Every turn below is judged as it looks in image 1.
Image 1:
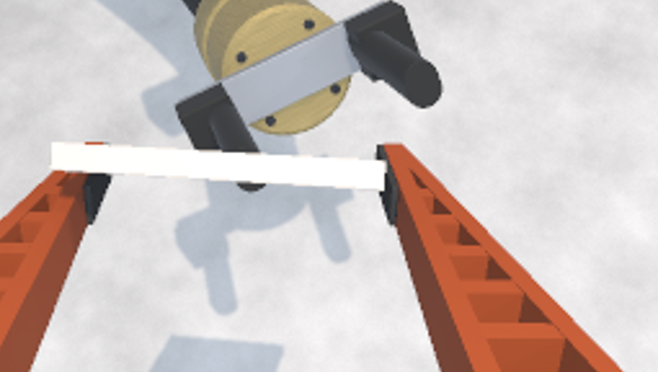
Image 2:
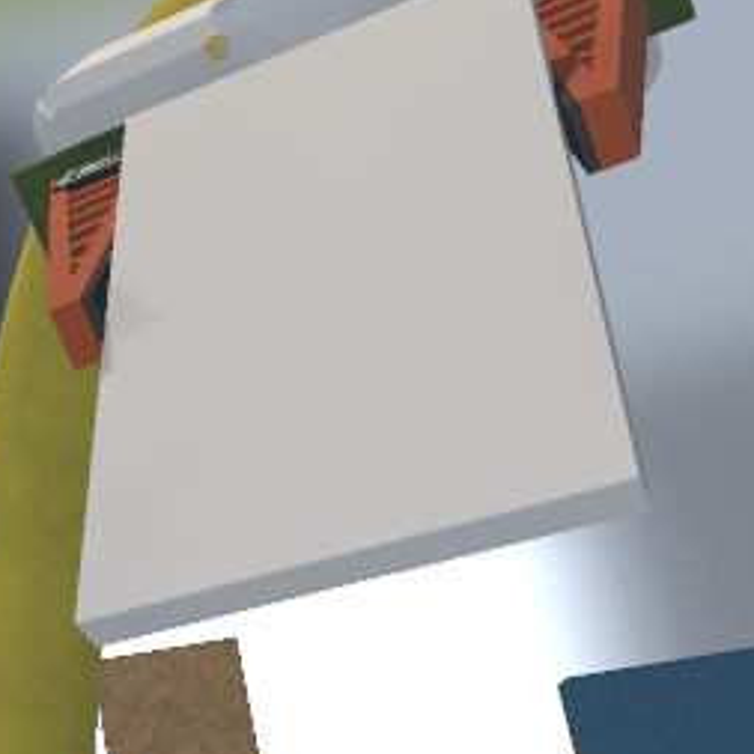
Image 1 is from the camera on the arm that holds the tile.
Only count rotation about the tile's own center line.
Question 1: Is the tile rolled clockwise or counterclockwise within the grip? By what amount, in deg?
3.2 deg clockwise
